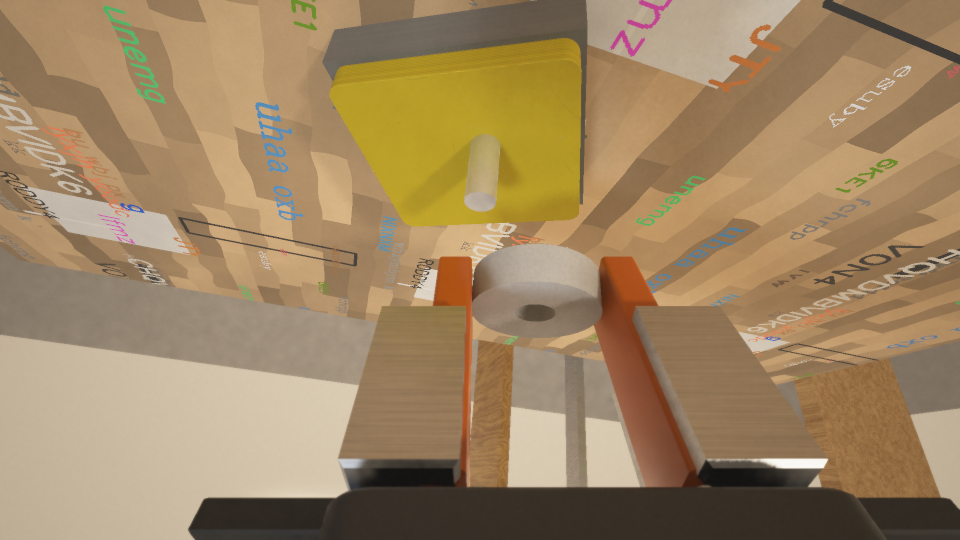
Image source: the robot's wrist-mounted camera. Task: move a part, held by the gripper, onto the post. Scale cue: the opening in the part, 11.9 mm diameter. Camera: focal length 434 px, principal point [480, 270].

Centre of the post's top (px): [480, 202]
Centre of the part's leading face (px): [535, 278]
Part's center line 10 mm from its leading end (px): [535, 307]
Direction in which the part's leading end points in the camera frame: [0.07, -0.86, 0.51]
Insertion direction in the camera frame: [0.08, -0.88, 0.47]
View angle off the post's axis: 53°
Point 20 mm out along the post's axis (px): [474, 259]
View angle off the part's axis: 60°
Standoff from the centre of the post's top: 17.5 mm
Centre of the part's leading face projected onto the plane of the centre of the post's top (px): [536, 230]
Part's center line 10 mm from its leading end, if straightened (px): [534, 307]
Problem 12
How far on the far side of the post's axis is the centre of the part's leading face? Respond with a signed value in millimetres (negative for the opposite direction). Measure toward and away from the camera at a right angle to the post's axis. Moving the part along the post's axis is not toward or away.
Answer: 14.0
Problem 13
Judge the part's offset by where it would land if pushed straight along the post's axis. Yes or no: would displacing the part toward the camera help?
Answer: Yes
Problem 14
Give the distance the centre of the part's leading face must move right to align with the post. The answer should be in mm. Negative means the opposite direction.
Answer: -18.3
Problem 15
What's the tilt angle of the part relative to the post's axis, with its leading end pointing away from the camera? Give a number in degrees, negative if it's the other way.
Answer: 3
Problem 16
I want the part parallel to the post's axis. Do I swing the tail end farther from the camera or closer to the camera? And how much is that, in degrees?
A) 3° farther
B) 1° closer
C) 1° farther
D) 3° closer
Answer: A
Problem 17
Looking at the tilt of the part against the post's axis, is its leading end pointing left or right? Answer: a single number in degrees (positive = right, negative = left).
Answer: 0
